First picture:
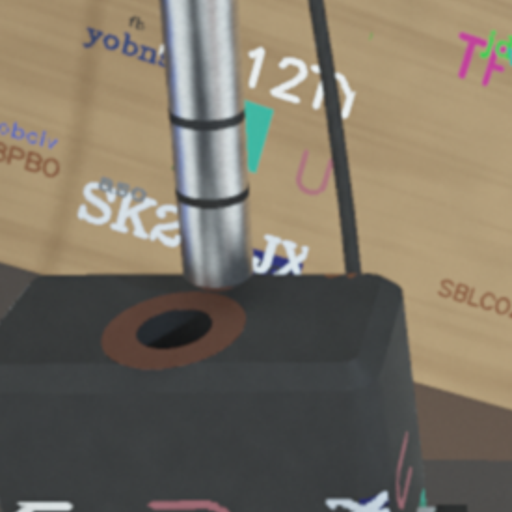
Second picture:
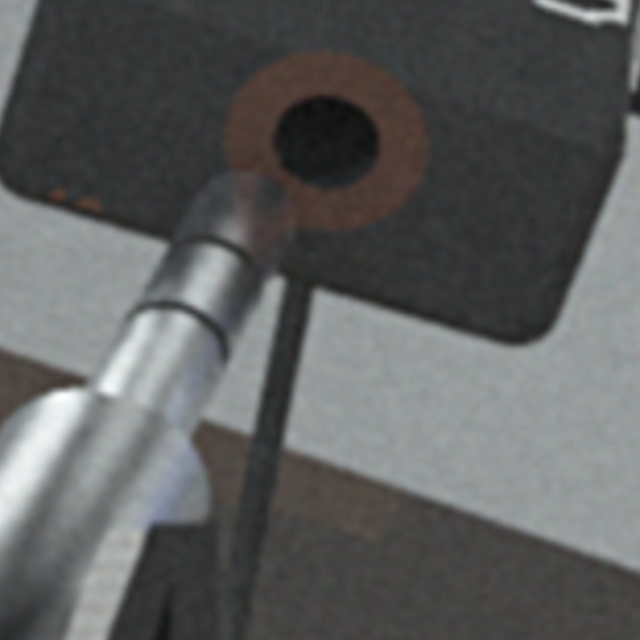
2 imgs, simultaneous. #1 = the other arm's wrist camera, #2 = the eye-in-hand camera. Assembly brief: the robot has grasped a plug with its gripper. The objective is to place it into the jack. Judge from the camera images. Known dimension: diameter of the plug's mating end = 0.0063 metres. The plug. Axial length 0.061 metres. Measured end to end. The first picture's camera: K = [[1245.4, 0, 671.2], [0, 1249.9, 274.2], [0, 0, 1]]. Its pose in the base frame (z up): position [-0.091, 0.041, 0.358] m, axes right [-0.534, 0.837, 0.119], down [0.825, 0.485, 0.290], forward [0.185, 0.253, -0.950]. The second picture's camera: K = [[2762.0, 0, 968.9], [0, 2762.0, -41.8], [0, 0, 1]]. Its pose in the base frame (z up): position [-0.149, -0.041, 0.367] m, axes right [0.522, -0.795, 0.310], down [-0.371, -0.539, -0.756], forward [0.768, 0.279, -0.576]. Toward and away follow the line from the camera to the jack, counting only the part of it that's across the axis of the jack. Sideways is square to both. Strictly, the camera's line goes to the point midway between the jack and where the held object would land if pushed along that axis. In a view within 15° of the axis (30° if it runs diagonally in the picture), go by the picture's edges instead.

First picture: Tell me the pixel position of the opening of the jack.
(174, 328)
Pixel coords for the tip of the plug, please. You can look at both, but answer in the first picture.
(219, 279)
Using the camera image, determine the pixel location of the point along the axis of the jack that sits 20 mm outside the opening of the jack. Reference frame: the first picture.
(128, 130)
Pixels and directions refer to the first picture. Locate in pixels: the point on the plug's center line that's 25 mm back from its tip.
(200, 23)
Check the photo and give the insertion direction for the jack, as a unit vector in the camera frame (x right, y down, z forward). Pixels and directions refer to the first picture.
[-0.02, 0.85, 0.52]
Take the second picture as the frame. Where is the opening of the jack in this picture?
(326, 142)
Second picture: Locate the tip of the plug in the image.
(250, 208)
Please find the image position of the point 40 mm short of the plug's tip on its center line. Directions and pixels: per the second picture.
(35, 600)
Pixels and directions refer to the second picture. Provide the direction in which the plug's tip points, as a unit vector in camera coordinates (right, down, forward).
[0.03, -0.40, 0.92]
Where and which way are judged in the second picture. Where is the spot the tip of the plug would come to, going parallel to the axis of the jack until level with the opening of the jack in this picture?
(256, 191)
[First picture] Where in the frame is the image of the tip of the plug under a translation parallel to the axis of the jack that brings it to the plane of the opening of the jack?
(223, 300)
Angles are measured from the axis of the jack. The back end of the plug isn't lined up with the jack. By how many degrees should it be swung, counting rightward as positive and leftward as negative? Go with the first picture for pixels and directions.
-6.2°
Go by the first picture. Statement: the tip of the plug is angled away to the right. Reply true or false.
false
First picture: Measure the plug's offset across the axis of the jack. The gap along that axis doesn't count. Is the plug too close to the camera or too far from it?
Too far
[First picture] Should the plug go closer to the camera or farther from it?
Closer
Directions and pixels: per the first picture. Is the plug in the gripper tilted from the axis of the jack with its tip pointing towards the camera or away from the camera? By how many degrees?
towards, 0.4°
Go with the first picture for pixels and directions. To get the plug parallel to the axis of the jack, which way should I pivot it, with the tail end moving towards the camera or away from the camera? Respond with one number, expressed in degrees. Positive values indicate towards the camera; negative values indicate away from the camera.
0.4
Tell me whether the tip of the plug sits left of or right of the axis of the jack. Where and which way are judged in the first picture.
right
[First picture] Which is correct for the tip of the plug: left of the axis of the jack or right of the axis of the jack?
right
